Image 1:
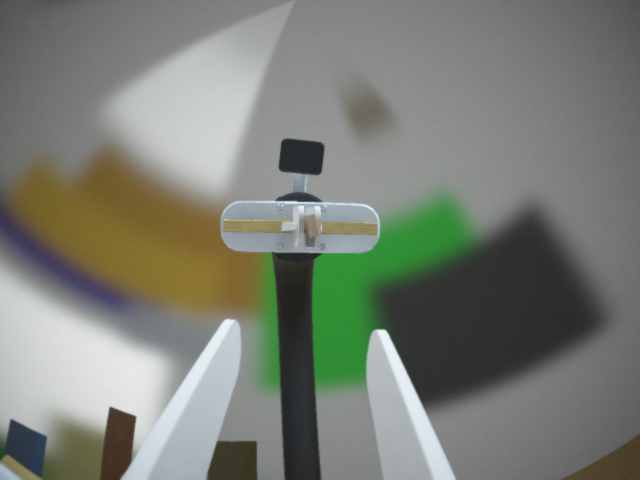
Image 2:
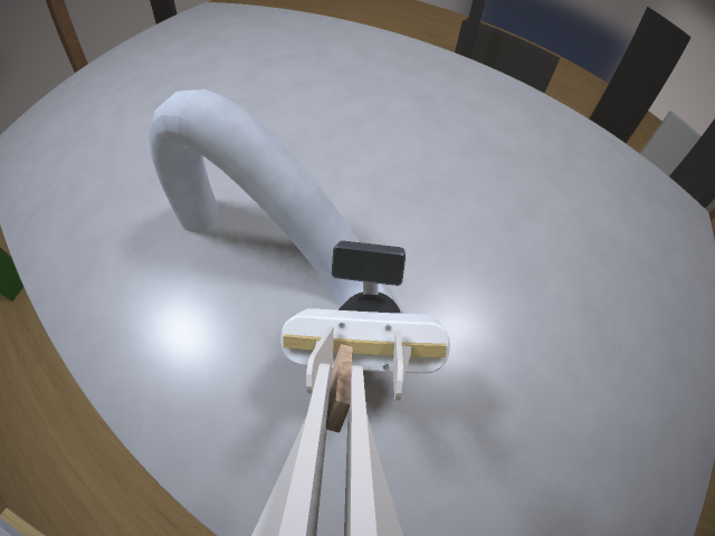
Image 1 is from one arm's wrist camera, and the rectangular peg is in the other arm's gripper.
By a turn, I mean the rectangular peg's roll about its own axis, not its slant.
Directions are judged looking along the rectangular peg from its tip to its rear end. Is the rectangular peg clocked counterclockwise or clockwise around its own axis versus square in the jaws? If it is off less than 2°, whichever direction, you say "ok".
Counterclockwise
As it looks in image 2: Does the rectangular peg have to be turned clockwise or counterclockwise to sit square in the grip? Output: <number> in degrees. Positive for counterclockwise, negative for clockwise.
+13
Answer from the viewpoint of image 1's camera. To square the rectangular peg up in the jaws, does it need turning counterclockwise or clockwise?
Clockwise
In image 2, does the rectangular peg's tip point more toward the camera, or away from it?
Away
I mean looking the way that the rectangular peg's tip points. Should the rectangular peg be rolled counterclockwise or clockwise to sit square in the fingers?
Counterclockwise
